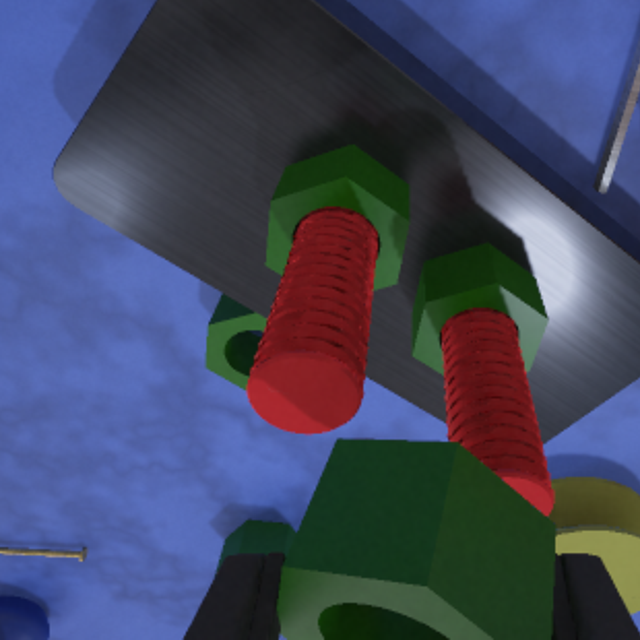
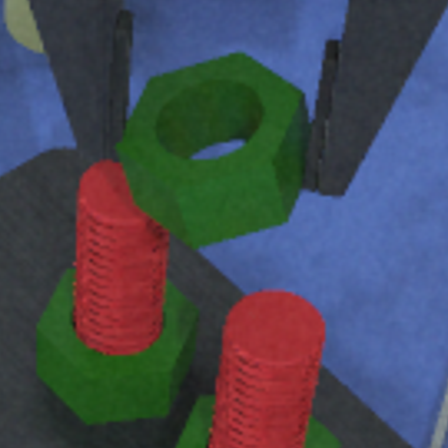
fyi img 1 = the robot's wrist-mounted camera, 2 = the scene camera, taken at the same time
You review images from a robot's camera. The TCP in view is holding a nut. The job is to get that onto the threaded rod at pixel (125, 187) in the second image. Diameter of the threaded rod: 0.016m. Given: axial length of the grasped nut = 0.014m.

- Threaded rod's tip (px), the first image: (303, 397)
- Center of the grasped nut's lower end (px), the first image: (430, 511)
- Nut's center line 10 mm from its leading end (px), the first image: (407, 610)
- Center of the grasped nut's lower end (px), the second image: (225, 180)
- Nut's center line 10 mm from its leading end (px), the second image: (213, 135)
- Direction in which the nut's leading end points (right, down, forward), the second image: [0.28, 0.57, 0.77]
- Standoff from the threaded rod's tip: 11.3 mm
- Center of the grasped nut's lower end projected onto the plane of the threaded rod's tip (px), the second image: (220, 228)
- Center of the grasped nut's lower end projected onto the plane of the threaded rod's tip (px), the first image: (428, 426)
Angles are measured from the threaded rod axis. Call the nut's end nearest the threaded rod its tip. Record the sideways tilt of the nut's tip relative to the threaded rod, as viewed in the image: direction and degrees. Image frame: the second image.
Right, 16°
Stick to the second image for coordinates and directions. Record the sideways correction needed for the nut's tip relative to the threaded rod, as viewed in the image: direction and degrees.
Left, 16°
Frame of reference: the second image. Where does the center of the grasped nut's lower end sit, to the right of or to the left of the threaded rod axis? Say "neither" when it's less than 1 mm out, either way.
Right
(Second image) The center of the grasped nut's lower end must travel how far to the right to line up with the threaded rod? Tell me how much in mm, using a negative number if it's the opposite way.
-15.9
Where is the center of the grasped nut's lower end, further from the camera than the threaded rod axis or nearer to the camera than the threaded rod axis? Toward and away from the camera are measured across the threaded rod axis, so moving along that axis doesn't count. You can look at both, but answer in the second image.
Nearer
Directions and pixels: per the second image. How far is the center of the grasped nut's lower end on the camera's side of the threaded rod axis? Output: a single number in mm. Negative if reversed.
7.3
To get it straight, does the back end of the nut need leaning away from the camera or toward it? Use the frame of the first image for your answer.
Toward the camera
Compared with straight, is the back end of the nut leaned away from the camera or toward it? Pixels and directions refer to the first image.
Away from the camera
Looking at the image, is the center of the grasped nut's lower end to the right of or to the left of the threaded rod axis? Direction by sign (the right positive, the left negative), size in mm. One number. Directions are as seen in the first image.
17.1
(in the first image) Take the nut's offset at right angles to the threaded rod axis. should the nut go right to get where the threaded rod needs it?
no
